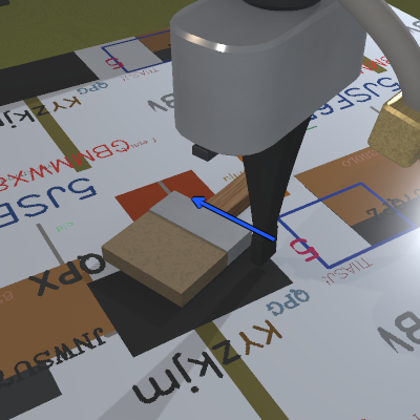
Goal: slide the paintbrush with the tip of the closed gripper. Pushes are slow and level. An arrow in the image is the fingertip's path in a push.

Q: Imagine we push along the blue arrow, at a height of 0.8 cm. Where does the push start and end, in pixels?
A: From (273, 239) to (194, 199)

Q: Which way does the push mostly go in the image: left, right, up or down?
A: left

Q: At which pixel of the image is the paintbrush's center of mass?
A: (201, 225)

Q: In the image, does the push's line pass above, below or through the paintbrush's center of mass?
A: Above it

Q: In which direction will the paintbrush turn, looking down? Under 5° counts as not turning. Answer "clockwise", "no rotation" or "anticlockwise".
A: anticlockwise
